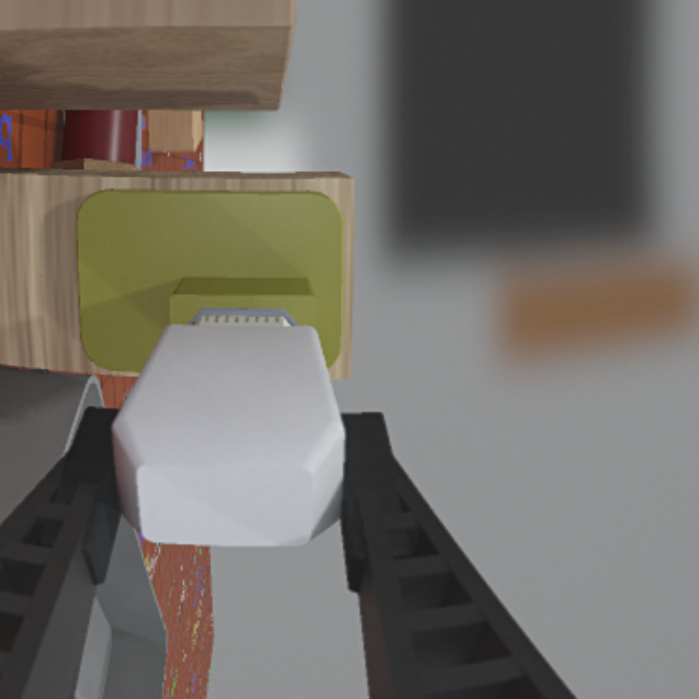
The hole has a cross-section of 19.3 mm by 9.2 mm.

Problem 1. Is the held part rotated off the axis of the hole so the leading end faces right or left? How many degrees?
0 deg
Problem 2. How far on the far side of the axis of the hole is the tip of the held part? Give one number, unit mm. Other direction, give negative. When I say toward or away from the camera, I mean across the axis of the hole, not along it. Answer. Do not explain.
0
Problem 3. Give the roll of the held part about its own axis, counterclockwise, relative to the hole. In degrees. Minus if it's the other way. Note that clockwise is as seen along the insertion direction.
0
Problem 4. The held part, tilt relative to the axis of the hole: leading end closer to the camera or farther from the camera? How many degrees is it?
0 deg
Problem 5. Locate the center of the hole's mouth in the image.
(243, 336)
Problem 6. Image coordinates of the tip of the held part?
(242, 340)
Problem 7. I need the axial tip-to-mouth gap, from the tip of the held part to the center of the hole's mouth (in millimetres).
3
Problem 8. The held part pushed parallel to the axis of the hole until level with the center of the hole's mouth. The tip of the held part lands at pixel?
(243, 336)
